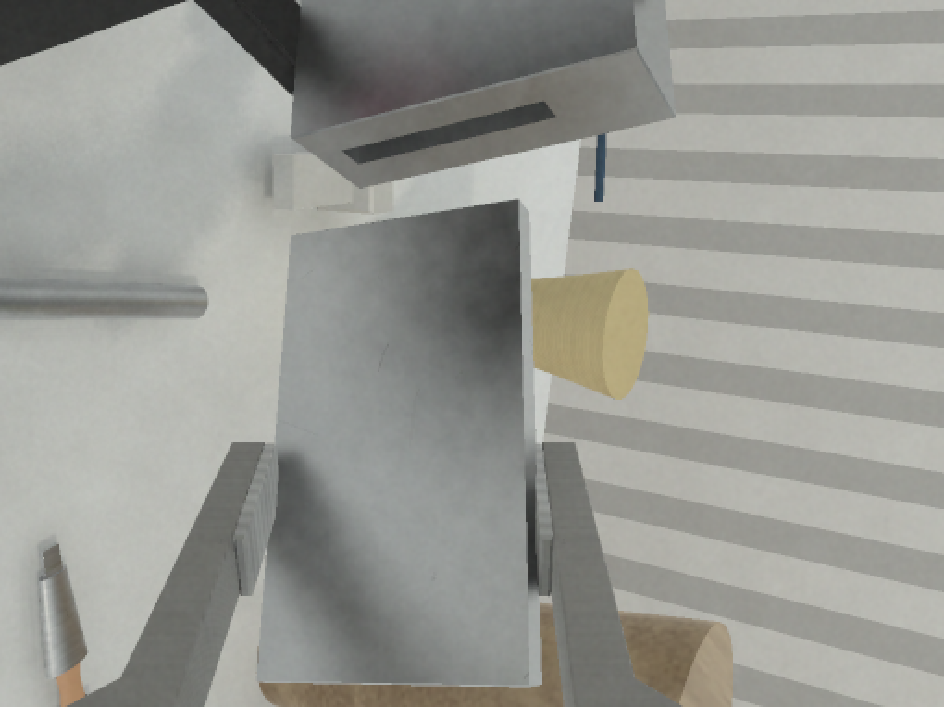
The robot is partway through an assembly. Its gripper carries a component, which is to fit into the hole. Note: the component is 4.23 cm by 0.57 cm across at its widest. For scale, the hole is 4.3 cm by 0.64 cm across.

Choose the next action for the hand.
Twist the component 5° counterclockwise, as seen from its rear end. Shift the component 7 mm right and 11 mm to the far side. Then guide it straight in.

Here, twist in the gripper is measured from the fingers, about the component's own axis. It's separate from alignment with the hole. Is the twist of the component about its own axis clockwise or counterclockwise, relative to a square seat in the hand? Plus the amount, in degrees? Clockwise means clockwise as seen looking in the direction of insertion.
counterclockwise, 21°
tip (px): (406, 223)
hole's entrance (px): (445, 134)
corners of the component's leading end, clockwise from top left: (290, 234), (518, 198), (529, 211), (307, 246)
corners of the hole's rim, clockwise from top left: (341, 150), (543, 101), (556, 117), (358, 164)
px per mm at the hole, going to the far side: 2.6
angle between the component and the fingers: 45°
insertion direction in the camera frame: [0.00, -0.93, 0.38]
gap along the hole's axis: 23 mm
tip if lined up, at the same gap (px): (444, 247)
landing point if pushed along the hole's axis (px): (409, 105)
